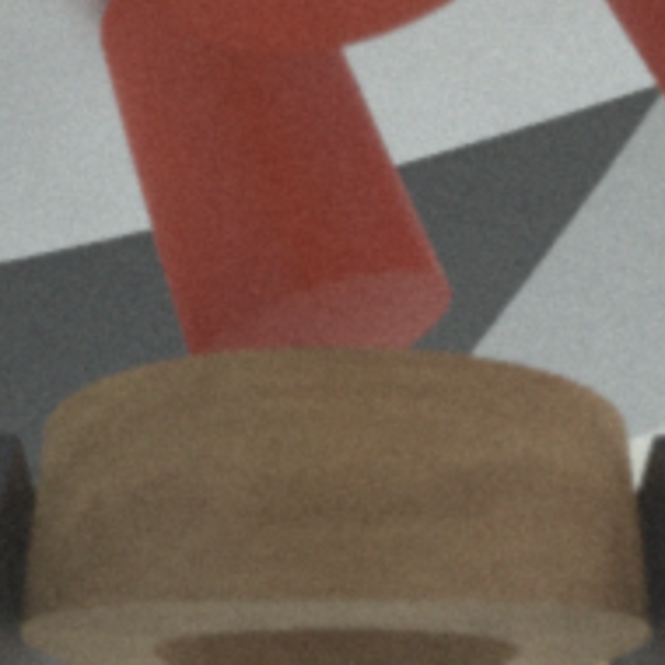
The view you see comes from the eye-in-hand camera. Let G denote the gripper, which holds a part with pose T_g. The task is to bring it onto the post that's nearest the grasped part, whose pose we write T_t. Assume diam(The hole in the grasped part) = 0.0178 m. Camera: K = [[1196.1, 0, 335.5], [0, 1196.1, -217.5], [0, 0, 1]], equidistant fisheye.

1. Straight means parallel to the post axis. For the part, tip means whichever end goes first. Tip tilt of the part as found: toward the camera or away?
As found, the tip is tilted 5° away from the camera.
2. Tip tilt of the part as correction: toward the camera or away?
As correction, the tip should be tilted 5° toward the camera.
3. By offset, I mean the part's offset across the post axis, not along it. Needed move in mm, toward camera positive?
2 mm
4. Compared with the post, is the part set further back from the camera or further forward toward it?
Further back
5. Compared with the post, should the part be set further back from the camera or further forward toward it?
Further forward
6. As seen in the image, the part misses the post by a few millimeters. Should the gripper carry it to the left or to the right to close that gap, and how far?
To the right, 2 mm
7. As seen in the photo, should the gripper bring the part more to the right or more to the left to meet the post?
It should bring it more to the right.
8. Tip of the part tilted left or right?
Right
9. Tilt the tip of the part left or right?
Left
